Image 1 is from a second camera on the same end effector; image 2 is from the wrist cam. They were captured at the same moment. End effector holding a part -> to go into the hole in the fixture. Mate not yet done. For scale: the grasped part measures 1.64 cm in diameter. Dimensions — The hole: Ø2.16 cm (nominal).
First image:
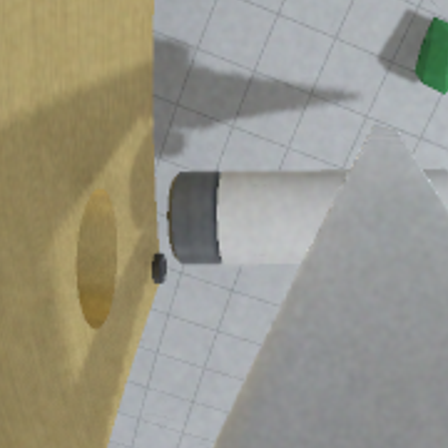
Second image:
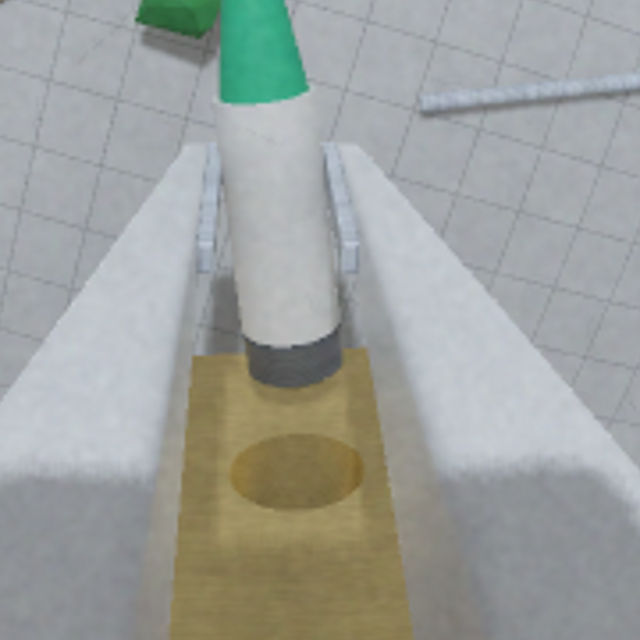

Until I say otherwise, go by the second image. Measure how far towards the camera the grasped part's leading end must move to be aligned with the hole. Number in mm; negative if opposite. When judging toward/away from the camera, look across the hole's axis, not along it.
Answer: 17.0
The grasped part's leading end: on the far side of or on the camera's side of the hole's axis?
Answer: Far side
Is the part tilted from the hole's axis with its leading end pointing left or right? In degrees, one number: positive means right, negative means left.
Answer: 4
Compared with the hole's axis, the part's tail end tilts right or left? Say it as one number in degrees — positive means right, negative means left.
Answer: -4
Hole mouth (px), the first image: (98, 259)
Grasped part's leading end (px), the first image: (176, 217)
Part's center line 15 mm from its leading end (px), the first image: (259, 217)
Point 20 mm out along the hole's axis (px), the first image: (223, 266)
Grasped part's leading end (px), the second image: (296, 367)
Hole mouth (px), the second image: (297, 470)
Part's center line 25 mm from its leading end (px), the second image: (280, 232)
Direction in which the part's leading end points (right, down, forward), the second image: [0.12, 0.96, 0.25]
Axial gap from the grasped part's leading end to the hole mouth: 9.6 mm
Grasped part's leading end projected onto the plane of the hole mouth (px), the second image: (297, 414)
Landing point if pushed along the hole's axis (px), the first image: (125, 215)
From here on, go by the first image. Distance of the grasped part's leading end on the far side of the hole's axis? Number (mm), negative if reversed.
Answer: 15.3
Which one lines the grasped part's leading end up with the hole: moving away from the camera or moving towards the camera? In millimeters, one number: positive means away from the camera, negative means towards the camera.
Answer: -15.3
